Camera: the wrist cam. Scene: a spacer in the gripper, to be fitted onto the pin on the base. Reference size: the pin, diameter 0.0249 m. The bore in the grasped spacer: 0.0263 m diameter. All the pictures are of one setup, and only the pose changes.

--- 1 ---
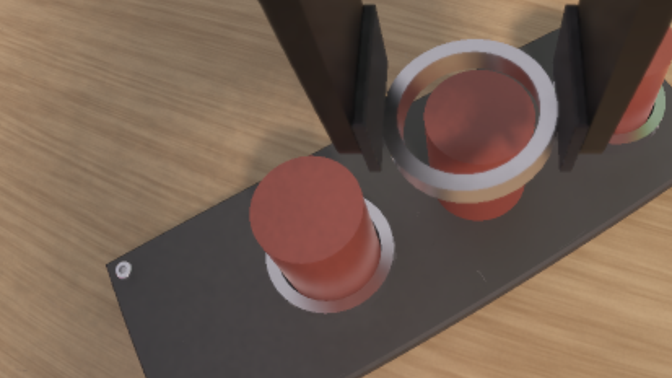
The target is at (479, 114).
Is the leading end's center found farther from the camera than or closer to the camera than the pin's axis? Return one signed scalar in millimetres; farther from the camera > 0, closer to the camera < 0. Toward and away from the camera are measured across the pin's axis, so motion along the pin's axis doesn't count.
-14

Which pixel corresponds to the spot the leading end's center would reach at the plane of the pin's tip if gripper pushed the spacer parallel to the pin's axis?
(471, 169)

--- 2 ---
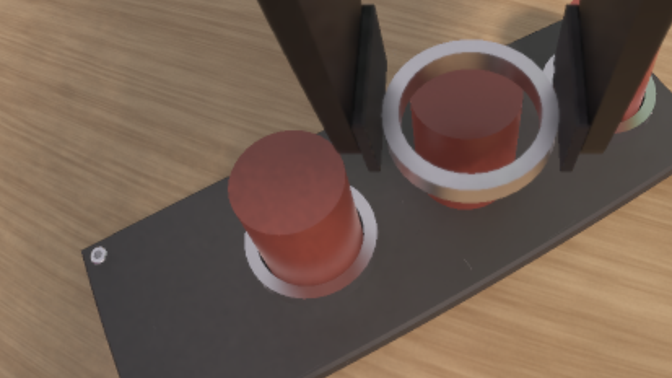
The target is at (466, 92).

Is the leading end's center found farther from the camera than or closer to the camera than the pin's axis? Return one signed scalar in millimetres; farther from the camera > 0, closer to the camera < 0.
-17

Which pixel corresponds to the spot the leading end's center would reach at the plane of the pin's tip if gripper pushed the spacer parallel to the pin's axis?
(469, 159)
